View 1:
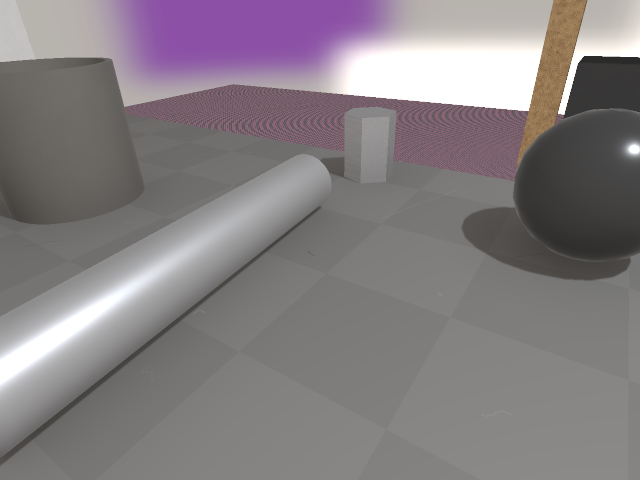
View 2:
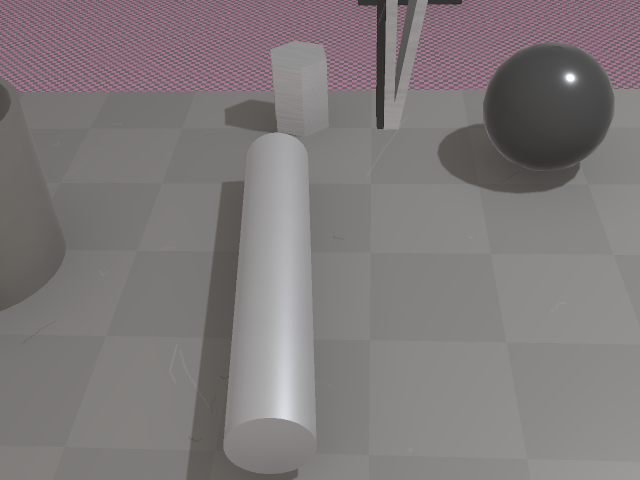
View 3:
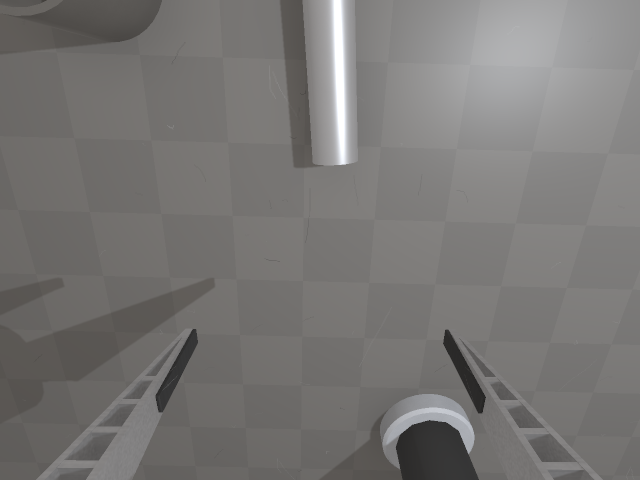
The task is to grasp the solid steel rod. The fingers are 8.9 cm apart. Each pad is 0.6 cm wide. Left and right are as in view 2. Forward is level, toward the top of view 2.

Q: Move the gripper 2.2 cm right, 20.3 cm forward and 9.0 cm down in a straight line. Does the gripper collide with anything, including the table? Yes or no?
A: No
